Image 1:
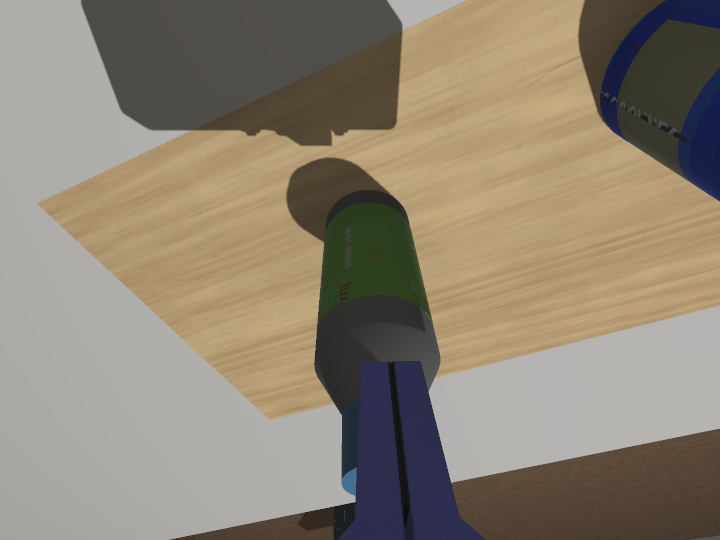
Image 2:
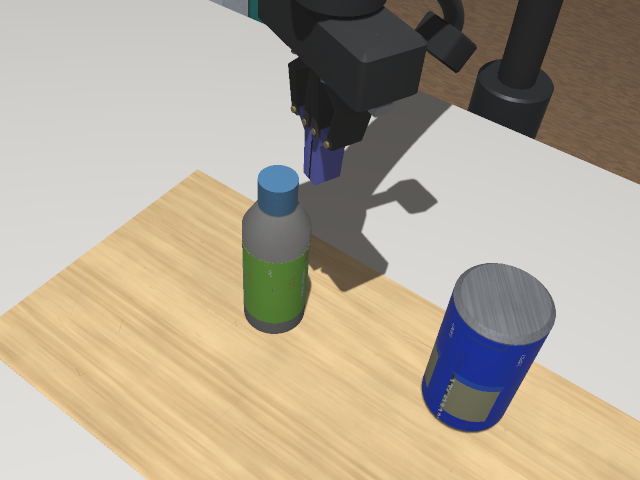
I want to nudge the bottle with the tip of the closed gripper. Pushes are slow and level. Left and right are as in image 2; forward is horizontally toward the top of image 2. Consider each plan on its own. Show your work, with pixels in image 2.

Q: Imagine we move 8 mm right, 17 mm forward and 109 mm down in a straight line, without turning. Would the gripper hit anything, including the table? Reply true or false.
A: Path of the gripper's tip: (321, 174) to (321, 257)
Height above the table: 136 mm to 27 mm
Nothing is in the way.
Answer: false

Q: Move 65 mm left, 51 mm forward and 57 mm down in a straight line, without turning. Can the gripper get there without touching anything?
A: Path of the gripper's tip: (321, 174) to (238, 179)
Height above the table: 136 mm to 80 mm
Nothing is in the way.
Answer: Yes

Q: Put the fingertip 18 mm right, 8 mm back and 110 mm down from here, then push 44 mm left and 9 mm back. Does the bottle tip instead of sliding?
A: Center of mass: (275, 260)
Path: (333, 281) to (279, 287)
The push is 26 mm up, and the edge of the base is 25 mm past the center of mass.
Tipping takes table friction over about 1.0, and most tables have less.
Answer: No
